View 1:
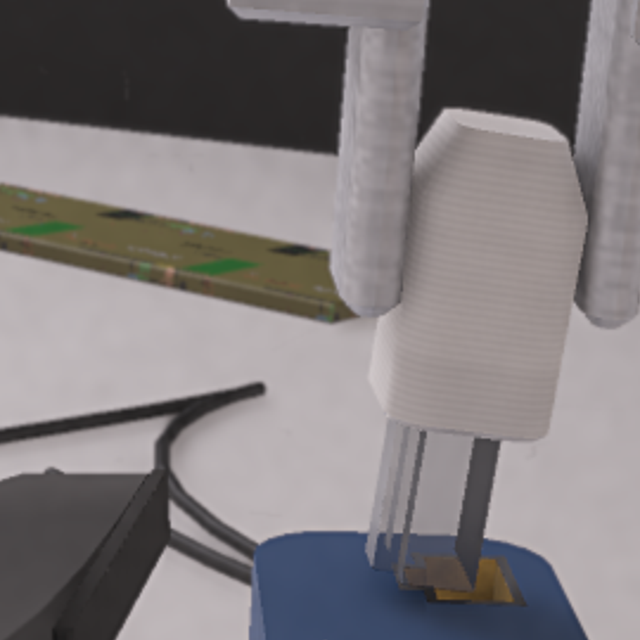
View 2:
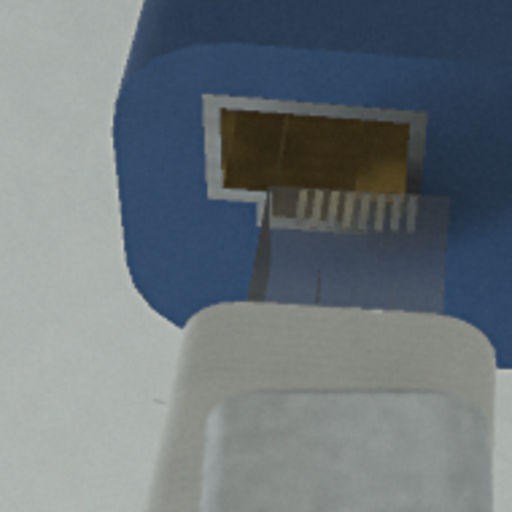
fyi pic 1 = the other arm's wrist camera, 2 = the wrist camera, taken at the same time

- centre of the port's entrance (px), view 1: [467, 579]
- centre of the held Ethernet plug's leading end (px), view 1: [428, 568]
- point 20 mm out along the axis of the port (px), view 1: [486, 369]
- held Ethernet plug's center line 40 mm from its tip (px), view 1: [503, 133]
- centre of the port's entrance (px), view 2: [313, 156]
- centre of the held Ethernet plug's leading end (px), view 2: [358, 228]
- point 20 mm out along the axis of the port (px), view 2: [277, 398]
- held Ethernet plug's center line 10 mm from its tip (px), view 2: [345, 334]
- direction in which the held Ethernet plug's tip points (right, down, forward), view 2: [0.08, -0.68, 0.73]
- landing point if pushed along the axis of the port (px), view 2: [361, 207]
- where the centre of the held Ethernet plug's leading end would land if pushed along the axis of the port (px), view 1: [426, 588]
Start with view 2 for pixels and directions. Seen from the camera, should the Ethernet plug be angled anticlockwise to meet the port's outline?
No
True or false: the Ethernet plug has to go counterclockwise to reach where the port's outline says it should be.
False.
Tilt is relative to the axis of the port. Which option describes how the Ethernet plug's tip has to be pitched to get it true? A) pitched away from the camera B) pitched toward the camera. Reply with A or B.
B
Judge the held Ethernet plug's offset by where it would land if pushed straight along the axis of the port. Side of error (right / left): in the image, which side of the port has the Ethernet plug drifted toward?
Right
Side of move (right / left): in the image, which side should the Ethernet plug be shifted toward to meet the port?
Left
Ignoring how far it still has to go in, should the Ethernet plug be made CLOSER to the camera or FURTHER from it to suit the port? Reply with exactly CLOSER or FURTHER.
CLOSER
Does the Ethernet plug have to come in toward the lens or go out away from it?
in
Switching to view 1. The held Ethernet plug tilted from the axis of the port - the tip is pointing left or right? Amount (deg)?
left, 5 degrees
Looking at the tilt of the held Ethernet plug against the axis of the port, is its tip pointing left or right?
left
